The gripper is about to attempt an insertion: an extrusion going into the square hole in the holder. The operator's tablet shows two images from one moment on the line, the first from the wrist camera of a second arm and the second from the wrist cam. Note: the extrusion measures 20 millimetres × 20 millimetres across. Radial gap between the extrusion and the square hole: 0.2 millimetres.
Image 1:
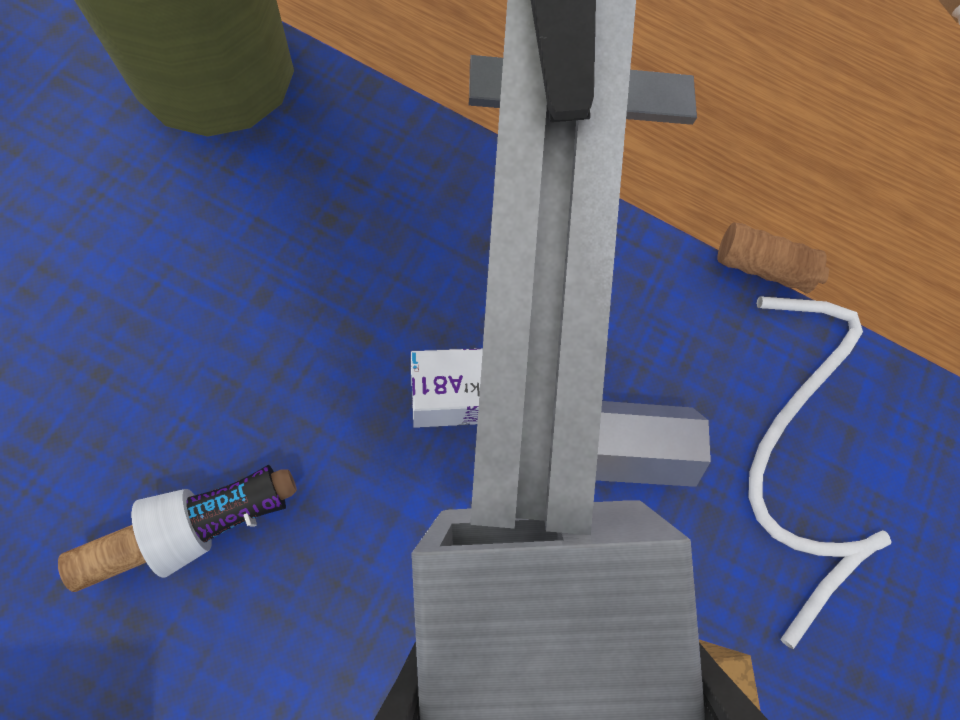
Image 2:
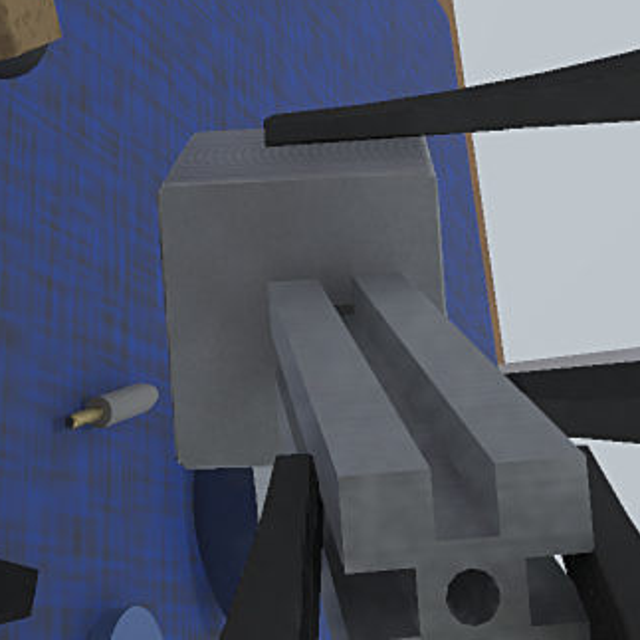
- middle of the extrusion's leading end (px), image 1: [529, 511]
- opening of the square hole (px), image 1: [502, 531]
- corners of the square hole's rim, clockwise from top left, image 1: [451, 523], [556, 518], [563, 540], [439, 546]
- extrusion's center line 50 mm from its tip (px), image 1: [550, 233]
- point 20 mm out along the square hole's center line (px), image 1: [495, 418]
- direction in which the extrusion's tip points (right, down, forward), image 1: [-0.07, 0.99, 0.07]
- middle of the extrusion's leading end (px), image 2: [339, 346]
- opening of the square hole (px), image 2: [354, 370]
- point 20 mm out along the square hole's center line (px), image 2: [354, 427]
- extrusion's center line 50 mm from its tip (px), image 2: [393, 446]
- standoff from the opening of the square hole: 2.9 mm
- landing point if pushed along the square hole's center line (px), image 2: [339, 338]
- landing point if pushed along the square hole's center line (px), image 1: [530, 527]
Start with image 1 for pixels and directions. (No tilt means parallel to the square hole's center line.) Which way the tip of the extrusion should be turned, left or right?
It should be turned to the right.
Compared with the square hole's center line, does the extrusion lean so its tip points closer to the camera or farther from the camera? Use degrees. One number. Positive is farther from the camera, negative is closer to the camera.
8
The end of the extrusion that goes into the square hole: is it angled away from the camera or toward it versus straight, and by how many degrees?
Away from the camera, 8°
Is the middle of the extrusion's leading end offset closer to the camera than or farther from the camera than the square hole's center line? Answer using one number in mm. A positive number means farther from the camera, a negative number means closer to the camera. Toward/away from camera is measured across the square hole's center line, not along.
1.8
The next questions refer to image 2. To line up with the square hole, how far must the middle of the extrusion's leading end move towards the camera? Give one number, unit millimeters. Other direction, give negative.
-4.8
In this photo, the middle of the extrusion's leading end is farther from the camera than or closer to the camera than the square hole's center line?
closer
